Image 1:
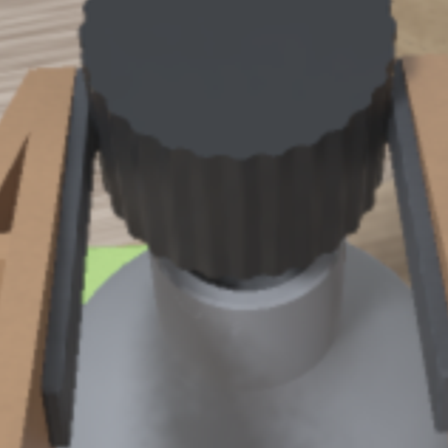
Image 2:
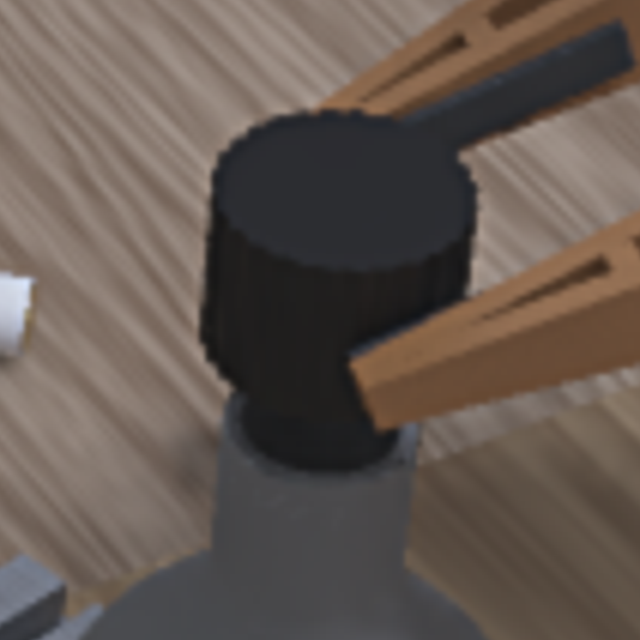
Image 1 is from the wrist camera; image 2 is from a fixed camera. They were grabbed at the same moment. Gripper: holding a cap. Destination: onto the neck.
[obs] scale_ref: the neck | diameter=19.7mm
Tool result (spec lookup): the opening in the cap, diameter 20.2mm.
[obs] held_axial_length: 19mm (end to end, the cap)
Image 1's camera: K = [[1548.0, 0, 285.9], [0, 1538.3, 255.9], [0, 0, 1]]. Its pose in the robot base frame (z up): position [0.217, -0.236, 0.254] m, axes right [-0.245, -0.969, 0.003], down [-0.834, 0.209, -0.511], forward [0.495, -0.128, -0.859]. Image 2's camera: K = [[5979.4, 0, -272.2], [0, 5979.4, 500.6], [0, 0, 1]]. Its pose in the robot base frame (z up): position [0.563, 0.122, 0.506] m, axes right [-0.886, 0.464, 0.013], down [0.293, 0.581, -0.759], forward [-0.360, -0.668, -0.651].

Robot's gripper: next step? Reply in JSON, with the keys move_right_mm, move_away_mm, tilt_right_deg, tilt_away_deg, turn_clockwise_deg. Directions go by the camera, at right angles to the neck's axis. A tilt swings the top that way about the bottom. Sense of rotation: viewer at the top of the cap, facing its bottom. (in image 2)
{"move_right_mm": -0.1, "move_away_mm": 0.1, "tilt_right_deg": 0, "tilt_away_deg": 0, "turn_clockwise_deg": 0}
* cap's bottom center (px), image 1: (242, 158)
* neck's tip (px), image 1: (246, 219)
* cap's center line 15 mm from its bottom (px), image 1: (238, 56)
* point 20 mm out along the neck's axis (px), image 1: (241, 96)
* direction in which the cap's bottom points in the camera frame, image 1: [0.00, 0.51, 0.86]
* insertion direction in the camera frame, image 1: [0.00, 0.51, 0.86]
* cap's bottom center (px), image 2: (329, 339)
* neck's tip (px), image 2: (320, 421)
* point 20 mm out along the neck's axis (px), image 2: (336, 263)
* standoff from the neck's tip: 10.6 mm
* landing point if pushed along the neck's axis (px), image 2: (321, 422)
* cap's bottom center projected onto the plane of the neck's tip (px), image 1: (245, 220)
